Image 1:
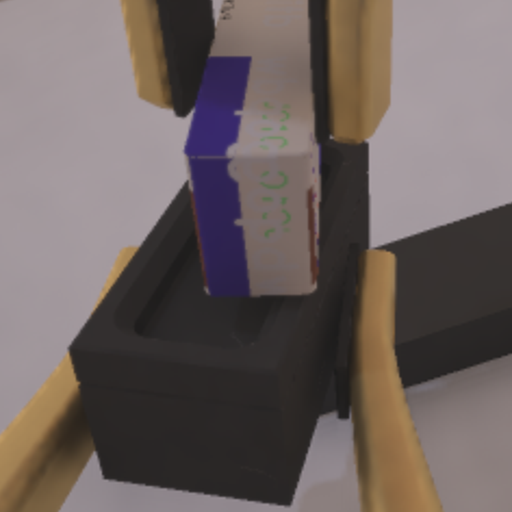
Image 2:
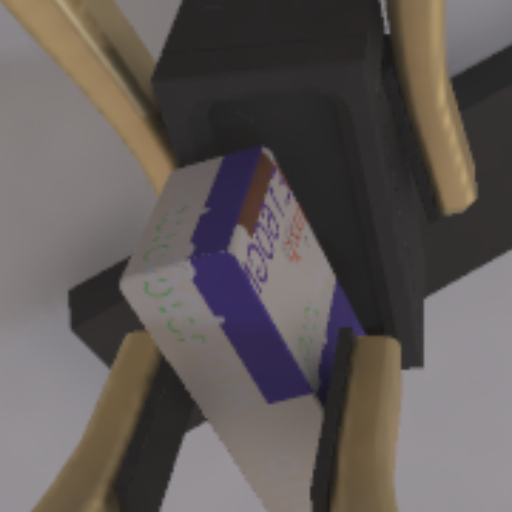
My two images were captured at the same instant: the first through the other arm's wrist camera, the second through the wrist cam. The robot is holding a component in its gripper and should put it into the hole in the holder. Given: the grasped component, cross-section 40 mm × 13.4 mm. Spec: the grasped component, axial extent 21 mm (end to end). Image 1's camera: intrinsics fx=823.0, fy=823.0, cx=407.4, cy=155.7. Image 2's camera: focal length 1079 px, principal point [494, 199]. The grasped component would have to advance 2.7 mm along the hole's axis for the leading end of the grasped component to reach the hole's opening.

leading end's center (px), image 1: [271, 193]
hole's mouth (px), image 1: [244, 224]
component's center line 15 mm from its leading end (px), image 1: [264, 102]
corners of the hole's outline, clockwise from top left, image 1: [240, 143], [334, 152], [250, 338], [123, 322]
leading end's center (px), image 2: [284, 282]
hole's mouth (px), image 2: [301, 242]
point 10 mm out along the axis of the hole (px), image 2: [293, 295]
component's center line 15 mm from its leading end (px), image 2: [264, 362]
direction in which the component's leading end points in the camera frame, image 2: [0.00, -0.56, 0.83]
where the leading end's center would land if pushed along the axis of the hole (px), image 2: [287, 268]
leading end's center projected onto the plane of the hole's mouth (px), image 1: [273, 209]
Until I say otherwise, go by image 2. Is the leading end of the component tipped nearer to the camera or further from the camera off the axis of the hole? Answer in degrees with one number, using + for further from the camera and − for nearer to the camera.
3.6
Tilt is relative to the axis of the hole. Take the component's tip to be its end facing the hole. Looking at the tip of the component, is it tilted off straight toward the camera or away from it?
Away
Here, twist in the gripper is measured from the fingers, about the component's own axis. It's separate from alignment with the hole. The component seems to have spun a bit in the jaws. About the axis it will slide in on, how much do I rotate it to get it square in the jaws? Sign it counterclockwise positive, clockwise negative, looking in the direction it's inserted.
-19.5°
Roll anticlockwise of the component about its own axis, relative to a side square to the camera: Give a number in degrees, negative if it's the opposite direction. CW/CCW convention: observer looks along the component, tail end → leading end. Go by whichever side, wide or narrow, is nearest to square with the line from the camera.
35.3
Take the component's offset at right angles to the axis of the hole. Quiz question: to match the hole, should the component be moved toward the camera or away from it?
Toward it
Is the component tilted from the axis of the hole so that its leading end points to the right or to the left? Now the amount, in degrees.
3.1° right
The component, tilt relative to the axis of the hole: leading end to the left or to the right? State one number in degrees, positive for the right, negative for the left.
3.1
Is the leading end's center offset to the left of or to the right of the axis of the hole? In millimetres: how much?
1 mm left
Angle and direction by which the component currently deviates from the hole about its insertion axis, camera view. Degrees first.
12.8° counterclockwise
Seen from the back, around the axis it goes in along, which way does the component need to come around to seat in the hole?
Clockwise
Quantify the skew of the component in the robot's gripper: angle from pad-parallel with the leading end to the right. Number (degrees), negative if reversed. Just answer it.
0.0
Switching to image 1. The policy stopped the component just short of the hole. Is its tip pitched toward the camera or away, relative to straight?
Its tip is pitched away from the camera.
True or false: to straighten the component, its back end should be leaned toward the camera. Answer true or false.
false
